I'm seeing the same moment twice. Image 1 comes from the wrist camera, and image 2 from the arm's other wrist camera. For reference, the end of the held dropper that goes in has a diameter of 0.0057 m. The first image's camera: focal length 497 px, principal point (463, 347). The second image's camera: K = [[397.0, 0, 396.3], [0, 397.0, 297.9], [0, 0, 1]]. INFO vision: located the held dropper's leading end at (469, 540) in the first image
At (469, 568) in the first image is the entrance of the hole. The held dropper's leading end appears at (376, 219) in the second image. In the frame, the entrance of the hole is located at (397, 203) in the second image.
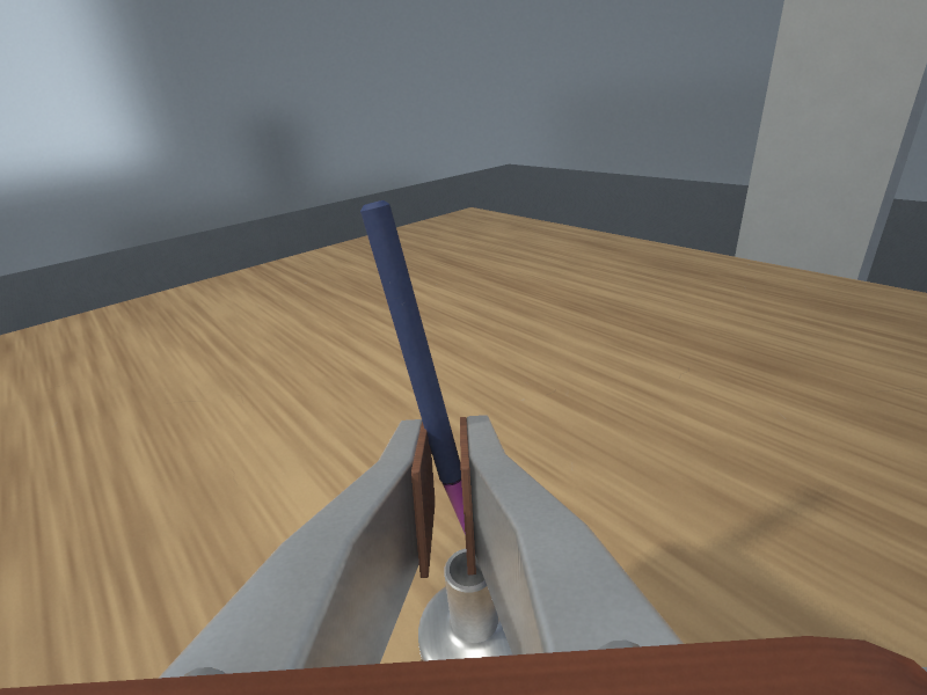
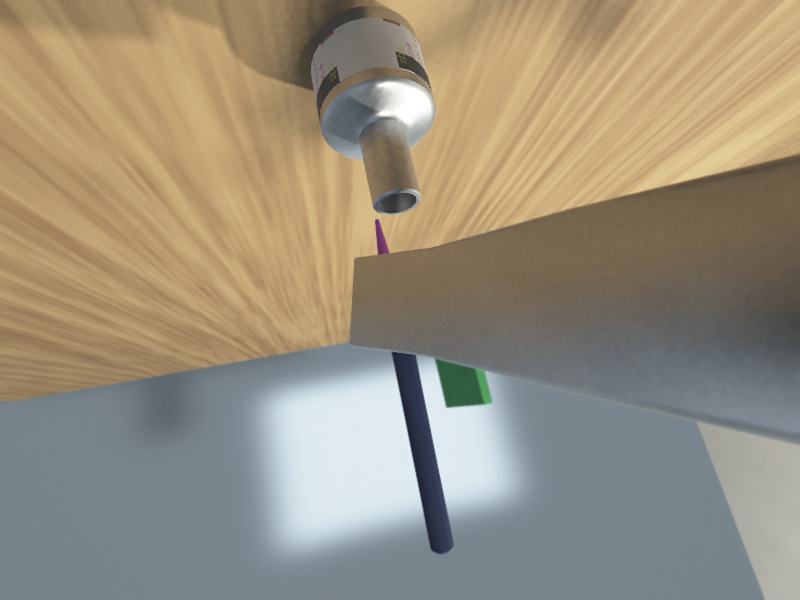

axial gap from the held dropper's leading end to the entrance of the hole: 1 mm
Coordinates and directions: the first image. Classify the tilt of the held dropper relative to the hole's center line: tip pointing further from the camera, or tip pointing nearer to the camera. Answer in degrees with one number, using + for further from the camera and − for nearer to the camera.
-8.7
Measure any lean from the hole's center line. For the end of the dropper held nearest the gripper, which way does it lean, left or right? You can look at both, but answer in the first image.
left
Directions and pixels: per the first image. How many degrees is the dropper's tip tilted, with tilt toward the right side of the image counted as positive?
8.4°
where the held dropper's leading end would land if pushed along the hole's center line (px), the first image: (470, 543)
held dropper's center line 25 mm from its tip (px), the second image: (394, 308)
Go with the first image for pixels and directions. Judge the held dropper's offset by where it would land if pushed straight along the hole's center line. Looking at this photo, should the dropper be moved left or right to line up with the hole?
It should be moved left.
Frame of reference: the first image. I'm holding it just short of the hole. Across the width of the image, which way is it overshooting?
To the right.
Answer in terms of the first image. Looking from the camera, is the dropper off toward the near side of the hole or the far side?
Far side
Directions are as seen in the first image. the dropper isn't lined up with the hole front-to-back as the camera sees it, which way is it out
back, away from the camera
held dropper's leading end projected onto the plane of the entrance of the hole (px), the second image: (376, 216)
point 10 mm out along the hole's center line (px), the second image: (405, 237)
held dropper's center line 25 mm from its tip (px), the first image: (447, 463)
